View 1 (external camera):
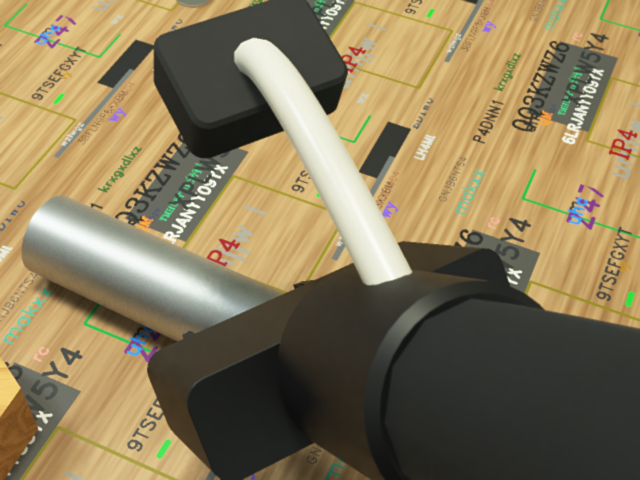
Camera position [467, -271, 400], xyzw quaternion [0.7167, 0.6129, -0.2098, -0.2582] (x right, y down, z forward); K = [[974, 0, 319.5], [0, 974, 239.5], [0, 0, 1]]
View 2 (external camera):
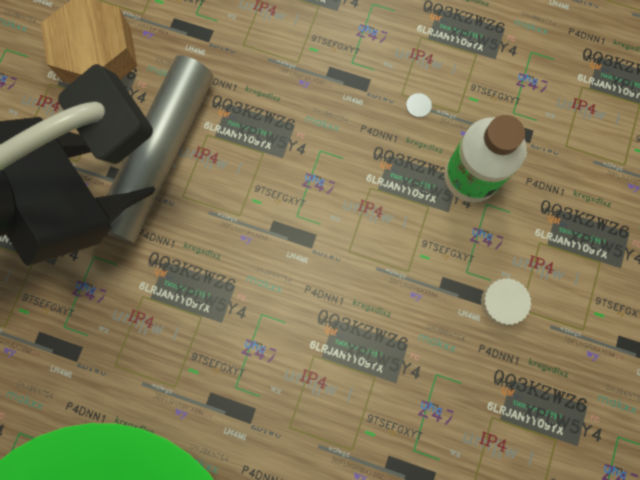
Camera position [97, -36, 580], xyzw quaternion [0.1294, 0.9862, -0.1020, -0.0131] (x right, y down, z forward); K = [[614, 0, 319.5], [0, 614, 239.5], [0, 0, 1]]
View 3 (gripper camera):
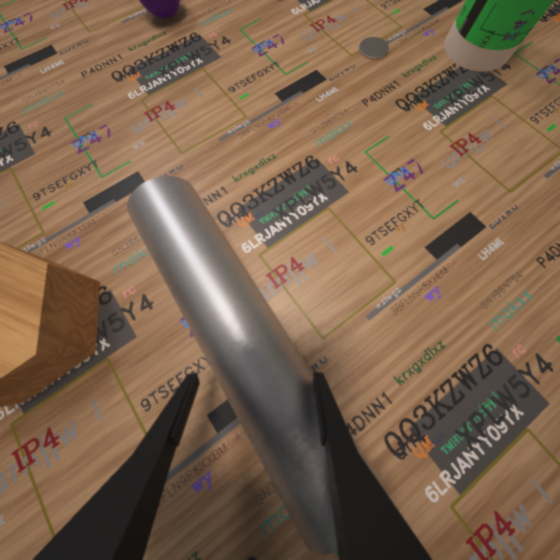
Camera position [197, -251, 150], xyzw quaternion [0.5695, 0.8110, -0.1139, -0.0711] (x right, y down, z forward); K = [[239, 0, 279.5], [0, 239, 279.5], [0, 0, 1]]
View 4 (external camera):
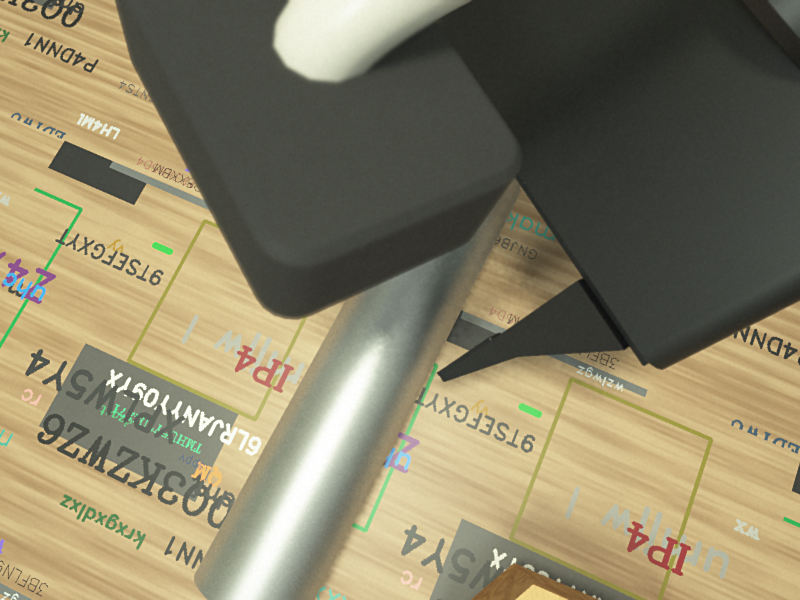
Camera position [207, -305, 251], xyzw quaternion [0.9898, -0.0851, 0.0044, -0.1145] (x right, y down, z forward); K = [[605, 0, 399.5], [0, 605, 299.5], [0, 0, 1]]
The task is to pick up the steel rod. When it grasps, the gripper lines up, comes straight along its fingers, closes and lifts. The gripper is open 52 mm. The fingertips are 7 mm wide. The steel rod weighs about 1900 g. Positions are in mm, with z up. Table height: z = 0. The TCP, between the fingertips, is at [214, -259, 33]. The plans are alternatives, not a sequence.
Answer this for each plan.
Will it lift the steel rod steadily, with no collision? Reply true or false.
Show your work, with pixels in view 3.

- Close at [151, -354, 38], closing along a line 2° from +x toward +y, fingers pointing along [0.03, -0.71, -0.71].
Open fingertips: [111, 237] and [155, 158]
Their height above the table: 38 mm
Way in: clear.
The fingers overlap it by 8 mm from their tips.
They meet a corner or a slope.
That's too steep for friction to hold.
Answer: false

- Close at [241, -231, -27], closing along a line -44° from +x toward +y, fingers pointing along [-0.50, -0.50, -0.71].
Open fingertips: [254, 441] and [325, 403]
Their height above the table: -27 mm
Way in: a finger hits the table at [364, 474].
Answer: false
